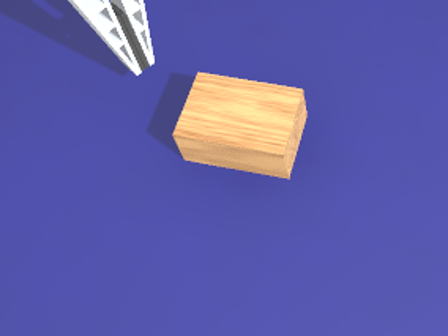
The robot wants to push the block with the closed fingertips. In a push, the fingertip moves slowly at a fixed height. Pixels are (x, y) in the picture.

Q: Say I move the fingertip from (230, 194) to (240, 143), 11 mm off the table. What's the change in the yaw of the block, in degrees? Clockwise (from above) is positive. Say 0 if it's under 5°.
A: 0
